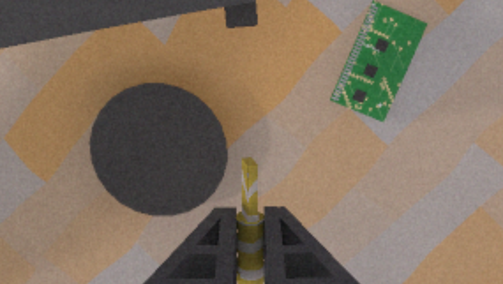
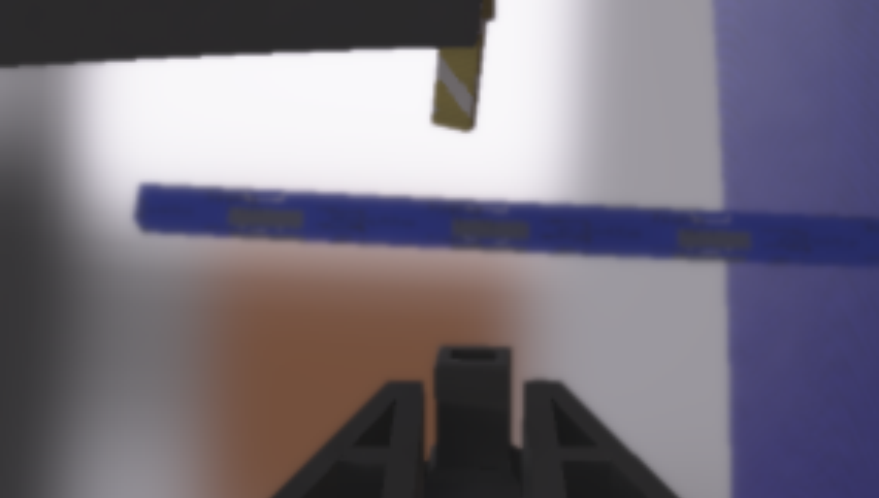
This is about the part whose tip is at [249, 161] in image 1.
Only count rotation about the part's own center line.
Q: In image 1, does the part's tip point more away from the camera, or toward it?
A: toward

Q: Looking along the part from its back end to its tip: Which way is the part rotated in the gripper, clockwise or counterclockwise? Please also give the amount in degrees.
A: 17° clockwise

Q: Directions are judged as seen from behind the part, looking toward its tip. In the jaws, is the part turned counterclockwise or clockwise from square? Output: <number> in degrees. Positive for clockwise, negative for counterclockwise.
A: 17

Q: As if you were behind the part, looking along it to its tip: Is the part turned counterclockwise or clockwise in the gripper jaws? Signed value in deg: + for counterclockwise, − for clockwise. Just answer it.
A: -17
